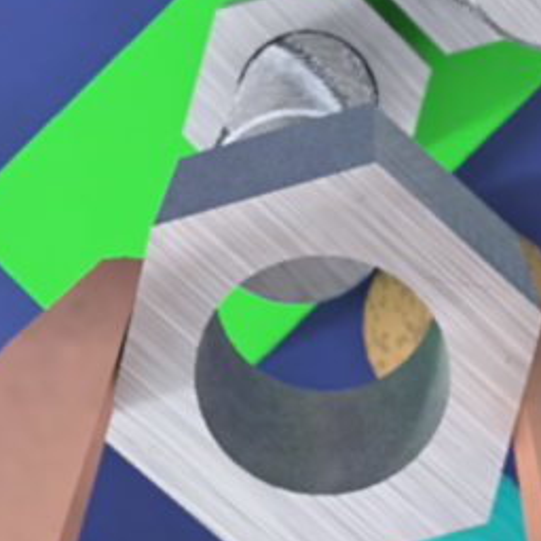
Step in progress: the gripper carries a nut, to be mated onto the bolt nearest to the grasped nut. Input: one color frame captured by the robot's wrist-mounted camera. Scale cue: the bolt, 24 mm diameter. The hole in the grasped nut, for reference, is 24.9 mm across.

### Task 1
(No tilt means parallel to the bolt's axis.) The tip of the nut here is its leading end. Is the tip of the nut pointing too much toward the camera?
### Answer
Yes
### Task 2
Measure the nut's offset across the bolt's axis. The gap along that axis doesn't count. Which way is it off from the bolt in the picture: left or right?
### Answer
Right
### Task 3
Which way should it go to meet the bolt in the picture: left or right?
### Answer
Left
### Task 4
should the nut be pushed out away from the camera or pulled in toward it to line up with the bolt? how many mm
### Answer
pulled in toward the camera, 7.5 mm
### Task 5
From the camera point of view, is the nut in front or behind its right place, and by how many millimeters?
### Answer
Behind, 7.5 mm
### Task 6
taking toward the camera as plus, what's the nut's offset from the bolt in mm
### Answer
-7.5 mm
